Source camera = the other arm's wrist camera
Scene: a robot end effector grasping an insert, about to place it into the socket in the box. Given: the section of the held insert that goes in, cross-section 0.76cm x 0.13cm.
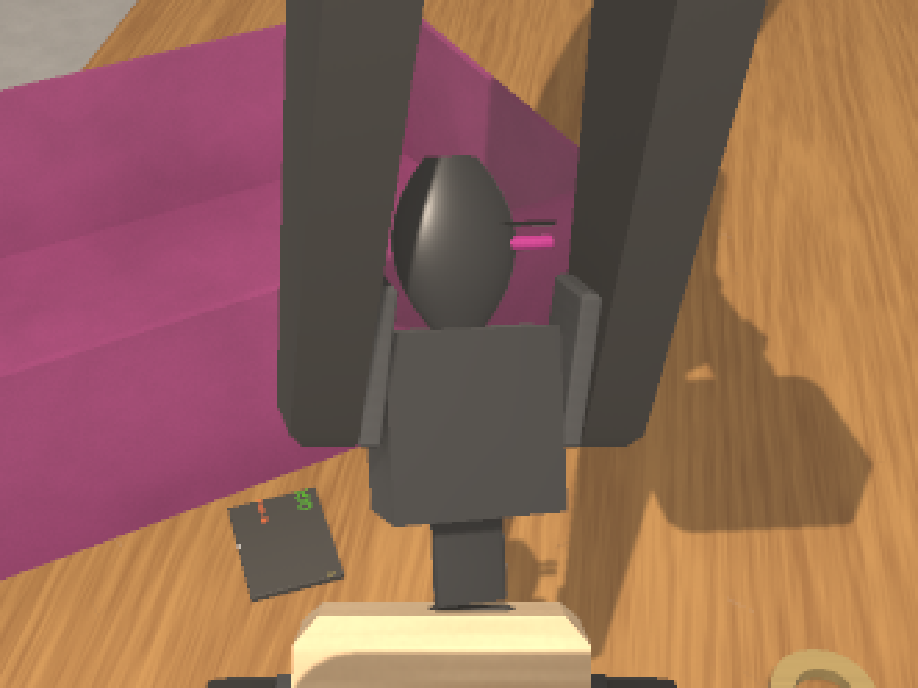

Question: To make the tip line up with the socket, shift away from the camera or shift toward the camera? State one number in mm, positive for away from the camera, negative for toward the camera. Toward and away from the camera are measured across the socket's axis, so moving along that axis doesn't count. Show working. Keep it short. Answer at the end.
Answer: Tip at (470, 602), socket at (472, 608)
Gap along the axis ≈ 0.9 mm
Pushed straight in, it lands at (470, 611)
Its miss has a component of 3.1 px toward the camera
Scale that way ≈ 2.38 px/mm
Offset = 3.1 / 2.38 = 1.3 mm
So: 1.3
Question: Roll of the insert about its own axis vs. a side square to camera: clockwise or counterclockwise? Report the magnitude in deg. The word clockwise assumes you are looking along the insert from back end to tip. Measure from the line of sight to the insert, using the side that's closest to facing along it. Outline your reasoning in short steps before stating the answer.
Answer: Across its tip, its midline runs from (434, 606) to (506, 598)
Square to the camera, that would run from (433, 604) to (507, 600)
So it's rolled about 15° counterclockwise
So: counterclockwise, 15°
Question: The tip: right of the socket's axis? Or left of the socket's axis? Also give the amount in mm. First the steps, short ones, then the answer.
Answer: Tip at (470, 602), socket at (472, 608)
Gap along the axis ≈ 0.9 mm
Pushed straight in, it lands at (470, 611)
Its miss has a component of 1.2 px left
Scale that way ≈ 9.94 px/mm
Offset = 1.2 / 9.94 = 0.1 mm
So: left, 0.1 mm
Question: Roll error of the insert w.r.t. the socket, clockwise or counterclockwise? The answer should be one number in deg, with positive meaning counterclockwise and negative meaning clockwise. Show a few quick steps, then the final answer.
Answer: Across its tip, its midline runs from (434, 606) to (506, 598)
Matched to the socket, that would run from (433, 604) to (507, 600)
So it's rolled about 14° counterclockwise
So: 14
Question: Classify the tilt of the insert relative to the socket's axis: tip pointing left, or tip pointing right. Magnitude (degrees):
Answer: right, 3°
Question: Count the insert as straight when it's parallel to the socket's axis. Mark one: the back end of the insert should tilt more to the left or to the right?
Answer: right
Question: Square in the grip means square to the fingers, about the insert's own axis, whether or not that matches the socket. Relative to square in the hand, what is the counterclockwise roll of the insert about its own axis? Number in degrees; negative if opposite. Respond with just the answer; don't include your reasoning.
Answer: -3
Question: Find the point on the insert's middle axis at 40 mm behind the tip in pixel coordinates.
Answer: (452, 204)
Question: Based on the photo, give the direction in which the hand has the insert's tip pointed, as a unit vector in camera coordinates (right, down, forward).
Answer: [0.05, 1.00, -0.06]
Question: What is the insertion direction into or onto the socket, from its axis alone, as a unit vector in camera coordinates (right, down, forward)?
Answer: [0.00, 1.00, -0.06]
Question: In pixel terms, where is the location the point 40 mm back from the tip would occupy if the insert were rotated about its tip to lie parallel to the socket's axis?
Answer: (470, 204)
